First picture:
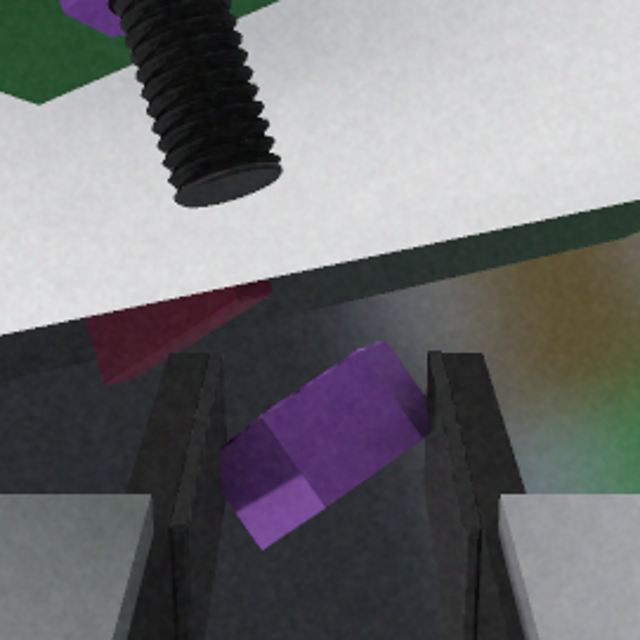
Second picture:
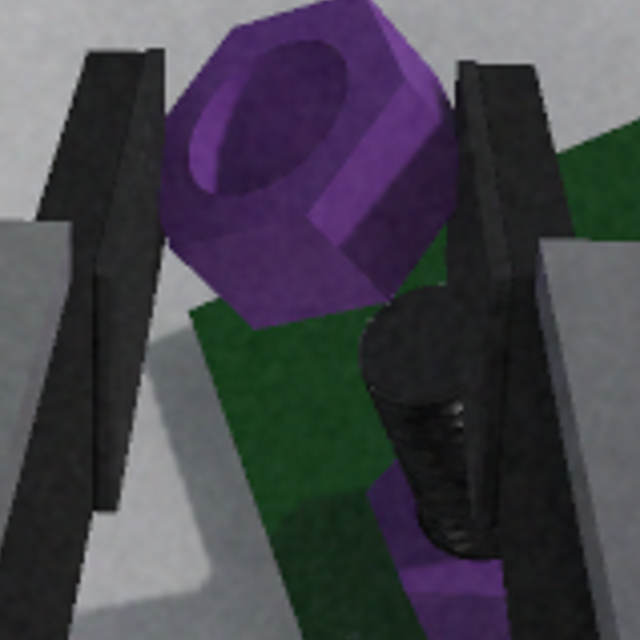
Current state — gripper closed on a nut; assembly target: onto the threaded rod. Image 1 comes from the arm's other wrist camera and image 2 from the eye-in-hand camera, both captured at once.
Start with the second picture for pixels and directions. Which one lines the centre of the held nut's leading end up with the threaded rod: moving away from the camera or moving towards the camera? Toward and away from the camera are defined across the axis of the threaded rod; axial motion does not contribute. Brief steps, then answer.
The second picture: leading end at [350, 203], threaded rod at [427, 339]
The first picture: leading end at [294, 399], threaded rod at [230, 188]
Let g be the gap along the axis, d the offset away from the second picture's camera, and s the offset to the right in the second picture
s ≈ -1.5 mm
In the second picture it looks 10.7 mm out along the axis: 0.65 g + 0.76 d = 10.7
In the first picture it looks 21.3 mm out along the axis: 0.97 g + 0.22 d + 0.07 s = 21.3
Solving: g = 23.4 mm, d = -5.9 mm
Answer: Away

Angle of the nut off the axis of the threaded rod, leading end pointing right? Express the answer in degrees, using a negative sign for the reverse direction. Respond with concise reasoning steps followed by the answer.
Leading end at [350, 203]
10 mm back along its center line: [268, 118]
If it were straight, that would be at [310, 106]
The difference has a component of 43.3 px left
At about 15.04 px/mm, that's 43.3 / 15.04 = 2.9 mm
Its tail end leans asin(2.9 / 10) = 17° that way, so its leading end points right
Answer: 17

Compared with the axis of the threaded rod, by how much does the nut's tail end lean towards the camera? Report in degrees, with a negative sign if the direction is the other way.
-6
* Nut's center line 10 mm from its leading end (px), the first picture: [353, 483]
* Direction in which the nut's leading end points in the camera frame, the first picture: [-0.57, -0.82, 0.05]
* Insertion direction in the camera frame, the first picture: [-0.30, -0.95, 0.06]
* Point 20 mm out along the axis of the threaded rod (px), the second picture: [360, 172]
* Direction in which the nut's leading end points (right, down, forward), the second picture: [0.55, 0.57, 0.61]
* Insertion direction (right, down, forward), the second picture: [0.28, 0.64, 0.71]
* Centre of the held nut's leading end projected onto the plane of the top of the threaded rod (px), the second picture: [430, 399]
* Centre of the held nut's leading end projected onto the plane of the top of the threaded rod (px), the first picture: [224, 176]

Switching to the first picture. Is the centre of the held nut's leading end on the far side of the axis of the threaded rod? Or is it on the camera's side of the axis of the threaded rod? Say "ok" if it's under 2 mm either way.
Camera's side

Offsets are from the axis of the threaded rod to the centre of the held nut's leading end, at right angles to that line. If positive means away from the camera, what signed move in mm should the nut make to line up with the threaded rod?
+5.8 mm
